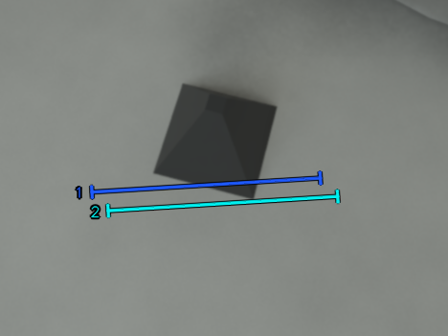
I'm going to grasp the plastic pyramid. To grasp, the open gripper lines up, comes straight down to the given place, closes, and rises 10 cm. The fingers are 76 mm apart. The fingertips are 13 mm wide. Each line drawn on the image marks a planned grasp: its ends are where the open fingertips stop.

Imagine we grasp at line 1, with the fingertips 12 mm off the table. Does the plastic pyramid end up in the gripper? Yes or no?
No
